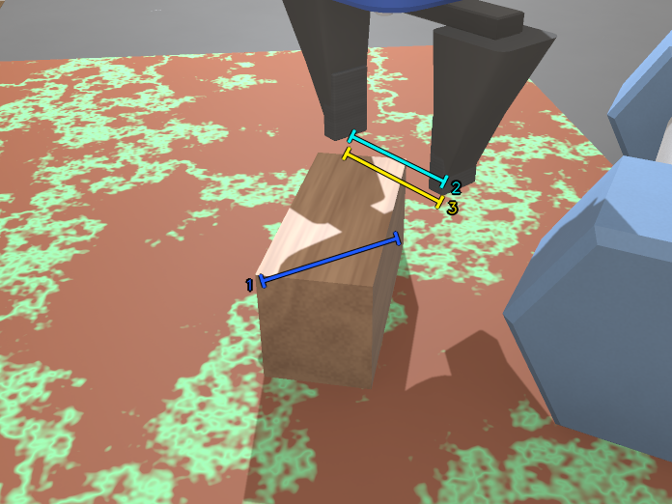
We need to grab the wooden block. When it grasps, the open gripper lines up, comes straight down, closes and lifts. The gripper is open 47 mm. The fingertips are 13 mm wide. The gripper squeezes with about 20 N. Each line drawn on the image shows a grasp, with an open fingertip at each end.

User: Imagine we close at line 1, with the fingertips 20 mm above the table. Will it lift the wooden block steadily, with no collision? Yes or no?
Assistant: No
